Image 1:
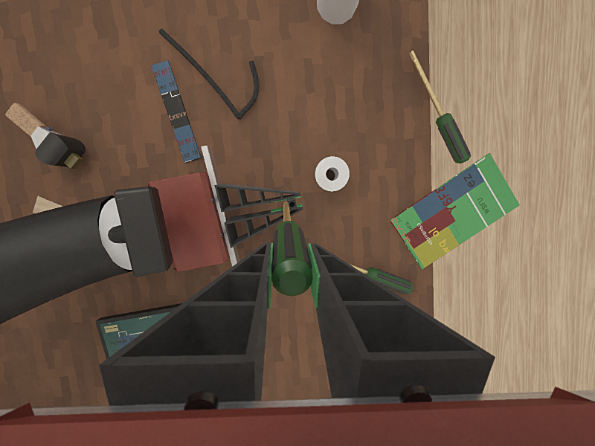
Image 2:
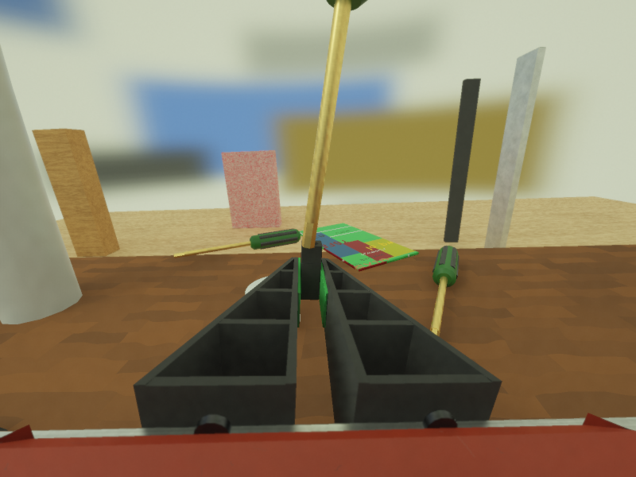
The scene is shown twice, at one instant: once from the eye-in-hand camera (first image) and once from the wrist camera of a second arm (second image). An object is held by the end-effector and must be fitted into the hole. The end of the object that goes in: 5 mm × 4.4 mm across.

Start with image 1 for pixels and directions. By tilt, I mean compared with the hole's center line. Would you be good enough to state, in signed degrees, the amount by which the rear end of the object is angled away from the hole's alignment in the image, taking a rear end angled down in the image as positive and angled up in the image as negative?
+5.2°
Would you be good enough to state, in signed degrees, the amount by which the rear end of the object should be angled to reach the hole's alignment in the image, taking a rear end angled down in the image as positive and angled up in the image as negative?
-5.2°
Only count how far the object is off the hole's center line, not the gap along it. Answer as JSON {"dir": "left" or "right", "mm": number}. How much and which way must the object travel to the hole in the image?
{"dir": "right", "mm": 5.8}
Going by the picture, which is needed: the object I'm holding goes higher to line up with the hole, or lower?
lower
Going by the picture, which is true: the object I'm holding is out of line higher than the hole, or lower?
higher
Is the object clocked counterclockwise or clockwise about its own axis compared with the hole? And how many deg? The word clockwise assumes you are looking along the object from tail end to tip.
Unclear from this view: probably between 19.0 deg clockwise and 24.0 deg counterclockwise. A closer look or another angle would help.
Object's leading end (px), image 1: (285, 203)
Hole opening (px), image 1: (292, 204)
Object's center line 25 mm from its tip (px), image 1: (286, 210)
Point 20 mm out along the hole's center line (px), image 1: (292, 207)
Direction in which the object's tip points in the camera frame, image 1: [-0.06, -0.30, 0.95]
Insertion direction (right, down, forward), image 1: [-0.05, -0.21, 0.98]
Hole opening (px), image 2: (311, 243)
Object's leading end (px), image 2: (307, 246)
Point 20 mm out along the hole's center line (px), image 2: (314, 193)
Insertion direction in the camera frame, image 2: [-0.06, 0.95, 0.30]
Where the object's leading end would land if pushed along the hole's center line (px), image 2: (307, 247)
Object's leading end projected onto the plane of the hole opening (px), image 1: (285, 203)
